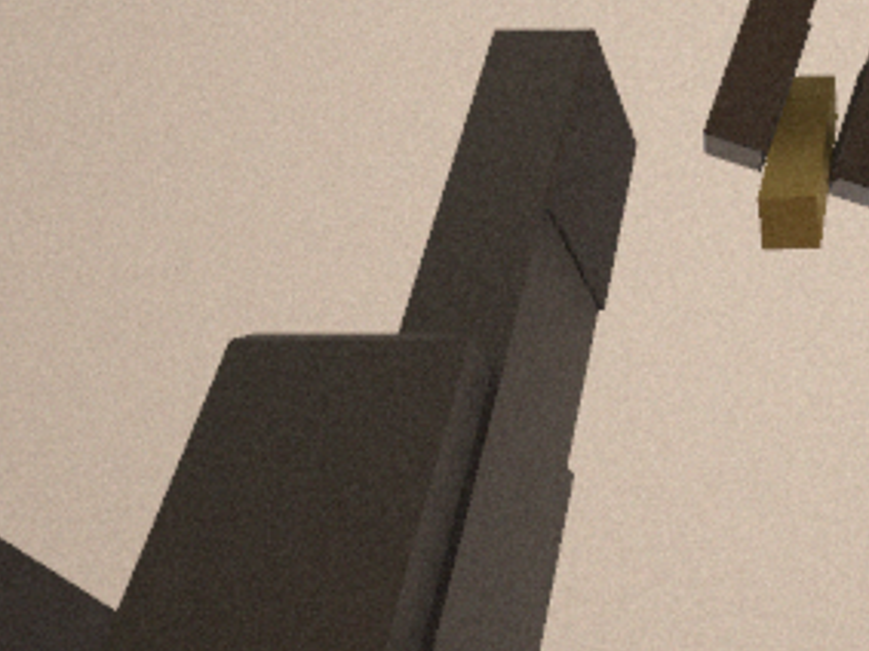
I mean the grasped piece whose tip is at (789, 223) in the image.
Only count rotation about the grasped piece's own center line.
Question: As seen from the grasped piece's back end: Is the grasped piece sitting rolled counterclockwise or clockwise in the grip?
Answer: clockwise
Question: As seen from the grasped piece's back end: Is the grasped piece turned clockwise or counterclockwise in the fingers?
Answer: clockwise
